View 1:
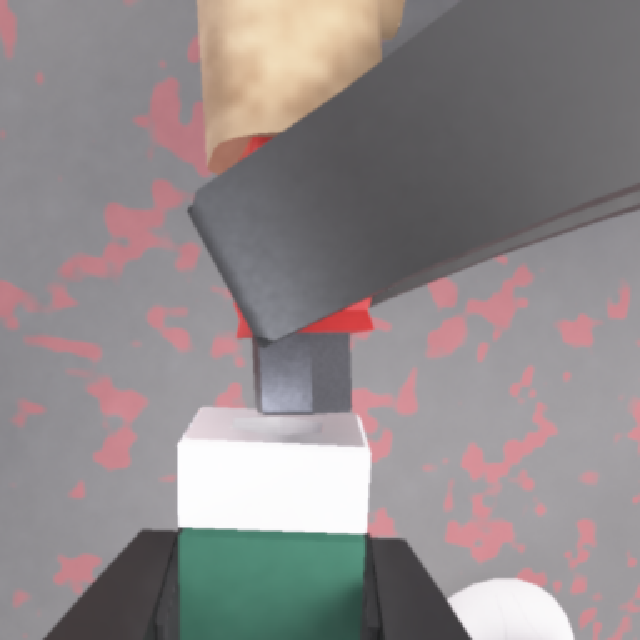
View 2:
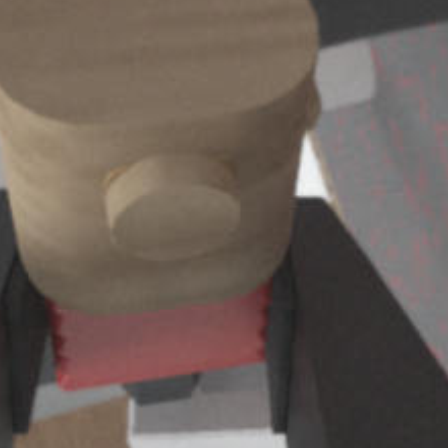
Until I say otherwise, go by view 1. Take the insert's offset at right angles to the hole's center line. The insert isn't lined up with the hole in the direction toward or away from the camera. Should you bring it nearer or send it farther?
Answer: Farther

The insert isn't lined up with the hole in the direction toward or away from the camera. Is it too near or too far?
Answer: Too near

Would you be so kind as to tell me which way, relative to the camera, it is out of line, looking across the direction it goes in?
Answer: Toward the camera

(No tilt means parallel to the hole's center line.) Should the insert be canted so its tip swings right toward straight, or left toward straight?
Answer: Left

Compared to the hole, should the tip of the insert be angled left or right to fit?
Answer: Left.

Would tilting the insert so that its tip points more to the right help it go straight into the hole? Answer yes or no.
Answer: no

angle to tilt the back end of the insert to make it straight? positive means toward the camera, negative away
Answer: +7°

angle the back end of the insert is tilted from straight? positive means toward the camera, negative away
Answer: -7°

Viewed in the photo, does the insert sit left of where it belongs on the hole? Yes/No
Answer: No

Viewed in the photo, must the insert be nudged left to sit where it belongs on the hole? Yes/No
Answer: Yes
